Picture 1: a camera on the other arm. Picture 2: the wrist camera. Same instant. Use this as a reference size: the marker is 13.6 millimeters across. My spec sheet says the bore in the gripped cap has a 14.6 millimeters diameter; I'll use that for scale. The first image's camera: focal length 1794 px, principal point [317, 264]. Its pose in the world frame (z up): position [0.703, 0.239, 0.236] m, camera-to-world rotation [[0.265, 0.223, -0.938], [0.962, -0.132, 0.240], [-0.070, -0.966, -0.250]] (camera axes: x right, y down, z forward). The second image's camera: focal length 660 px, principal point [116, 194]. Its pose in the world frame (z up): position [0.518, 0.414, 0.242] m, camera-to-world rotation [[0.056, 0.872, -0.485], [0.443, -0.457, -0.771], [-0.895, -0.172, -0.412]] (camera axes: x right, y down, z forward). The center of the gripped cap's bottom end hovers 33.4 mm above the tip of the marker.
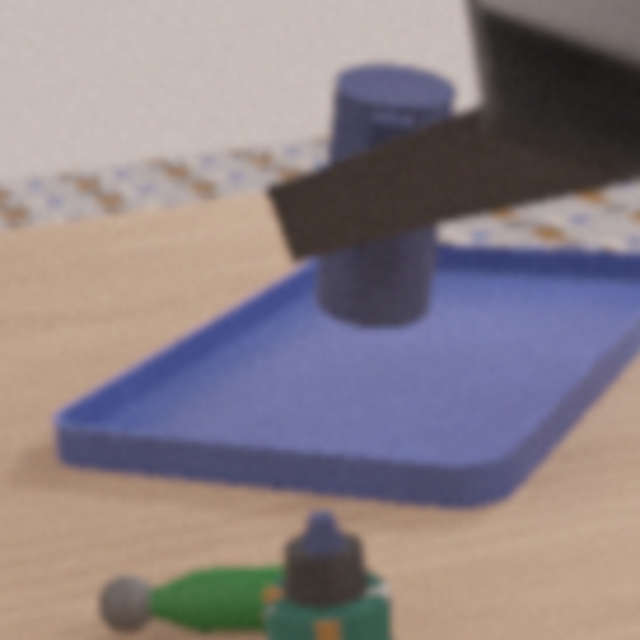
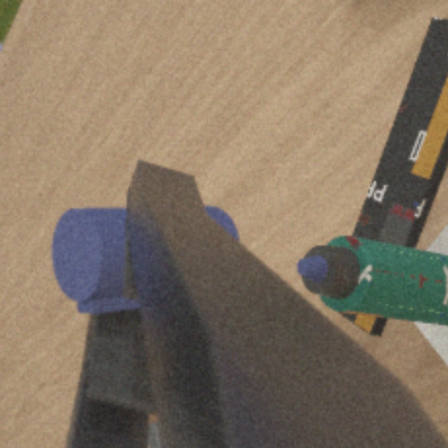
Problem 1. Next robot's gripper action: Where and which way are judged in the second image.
Tilt the gripped cap's rear end 10 degrees toward the top of the picture and 11 degrees away from the viewer, pivoting on its leading end. Shift the gripped cap 1 mm toward the bottom of the picture and 10 mm away from the viewer. Then guide it straight on.
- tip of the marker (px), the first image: [321, 515]
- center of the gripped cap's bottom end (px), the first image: [371, 303]
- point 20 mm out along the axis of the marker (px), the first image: [311, 391]
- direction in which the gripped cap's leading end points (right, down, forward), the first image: [-0.08, 0.89, 0.45]
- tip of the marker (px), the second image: [302, 266]
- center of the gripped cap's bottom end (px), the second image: [211, 245]
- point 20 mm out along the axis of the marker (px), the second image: [236, 255]
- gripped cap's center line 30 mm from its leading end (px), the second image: [95, 253]
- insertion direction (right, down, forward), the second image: [0.89, 0.17, 0.41]
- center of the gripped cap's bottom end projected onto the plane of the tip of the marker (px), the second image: [330, 265]
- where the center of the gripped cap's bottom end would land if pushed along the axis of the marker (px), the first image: [385, 513]

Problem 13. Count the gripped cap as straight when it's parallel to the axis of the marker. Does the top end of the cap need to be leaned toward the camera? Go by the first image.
No

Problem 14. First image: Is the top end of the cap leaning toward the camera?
Yes
